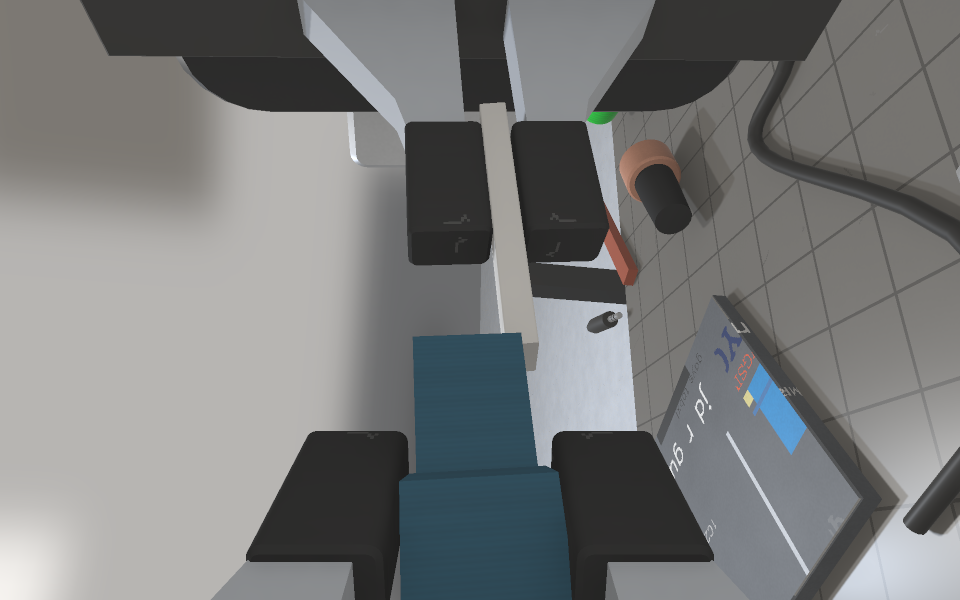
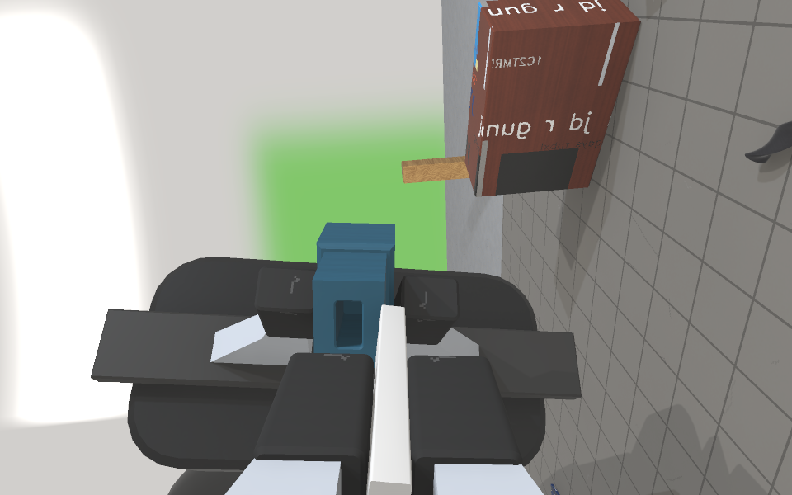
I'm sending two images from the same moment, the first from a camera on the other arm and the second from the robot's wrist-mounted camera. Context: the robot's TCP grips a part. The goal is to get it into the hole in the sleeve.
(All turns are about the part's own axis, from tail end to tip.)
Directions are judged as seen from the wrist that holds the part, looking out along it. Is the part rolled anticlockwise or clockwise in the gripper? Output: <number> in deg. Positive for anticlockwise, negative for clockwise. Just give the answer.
-5
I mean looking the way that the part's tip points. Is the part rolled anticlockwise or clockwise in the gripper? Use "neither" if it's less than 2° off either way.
Clockwise
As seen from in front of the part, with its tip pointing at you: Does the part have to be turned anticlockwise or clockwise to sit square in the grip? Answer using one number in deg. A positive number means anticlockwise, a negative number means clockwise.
-5
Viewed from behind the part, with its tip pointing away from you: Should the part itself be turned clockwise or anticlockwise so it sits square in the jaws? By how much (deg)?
Anticlockwise, 5°
